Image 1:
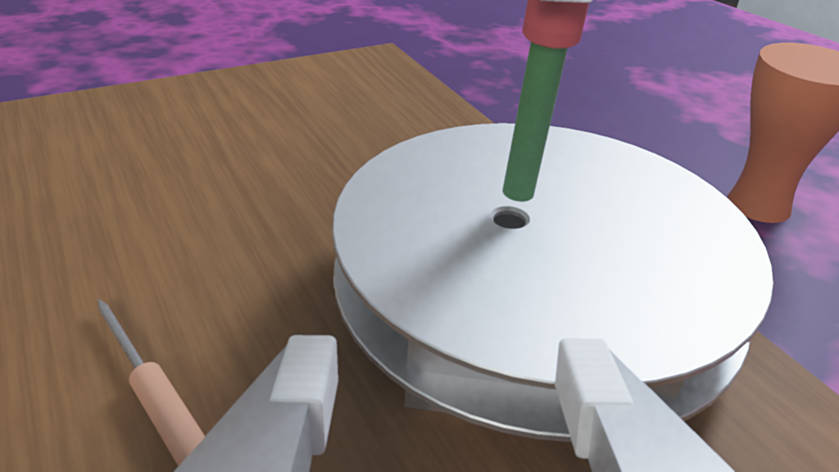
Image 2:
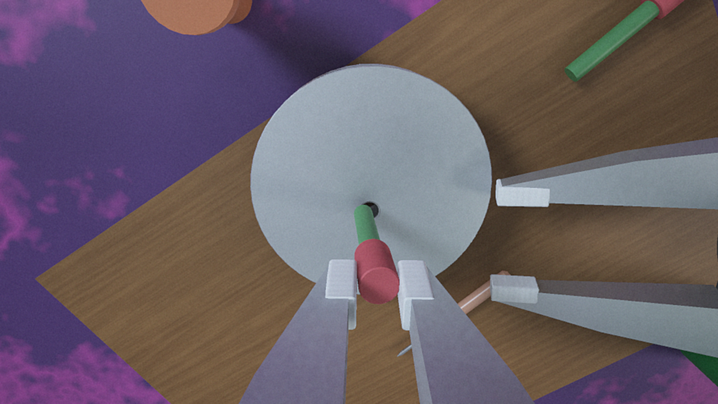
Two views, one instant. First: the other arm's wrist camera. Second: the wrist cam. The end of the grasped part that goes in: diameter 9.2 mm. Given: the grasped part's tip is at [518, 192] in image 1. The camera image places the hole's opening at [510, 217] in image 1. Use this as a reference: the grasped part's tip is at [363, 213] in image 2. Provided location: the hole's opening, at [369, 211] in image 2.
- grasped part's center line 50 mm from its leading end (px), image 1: [553, 23]
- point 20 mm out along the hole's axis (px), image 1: [519, 156]
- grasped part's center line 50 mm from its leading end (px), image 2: [373, 258]
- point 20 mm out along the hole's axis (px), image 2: [371, 227]
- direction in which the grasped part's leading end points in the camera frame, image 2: [-0.07, -0.32, 0.94]
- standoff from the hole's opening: 6.4 mm
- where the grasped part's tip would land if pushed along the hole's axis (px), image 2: [362, 208]
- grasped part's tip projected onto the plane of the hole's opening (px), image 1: [515, 210]
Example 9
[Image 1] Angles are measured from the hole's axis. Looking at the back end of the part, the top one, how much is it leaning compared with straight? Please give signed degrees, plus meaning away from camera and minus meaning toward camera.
-2.2°
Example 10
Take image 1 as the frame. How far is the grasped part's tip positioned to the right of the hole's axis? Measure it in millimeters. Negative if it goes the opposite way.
1.2
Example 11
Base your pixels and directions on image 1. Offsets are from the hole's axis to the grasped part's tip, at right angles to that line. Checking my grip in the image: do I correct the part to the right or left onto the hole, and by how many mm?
Left, 1.2 mm
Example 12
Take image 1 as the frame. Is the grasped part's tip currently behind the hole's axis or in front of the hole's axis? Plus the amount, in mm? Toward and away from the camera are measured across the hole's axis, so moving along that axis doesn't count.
behind, 3.8 mm
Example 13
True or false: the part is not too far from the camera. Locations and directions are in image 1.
False
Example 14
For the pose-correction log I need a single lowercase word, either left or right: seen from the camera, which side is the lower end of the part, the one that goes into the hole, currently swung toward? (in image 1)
left
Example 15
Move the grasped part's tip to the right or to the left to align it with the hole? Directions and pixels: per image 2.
right
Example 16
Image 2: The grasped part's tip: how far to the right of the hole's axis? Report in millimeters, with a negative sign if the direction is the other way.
-3.4
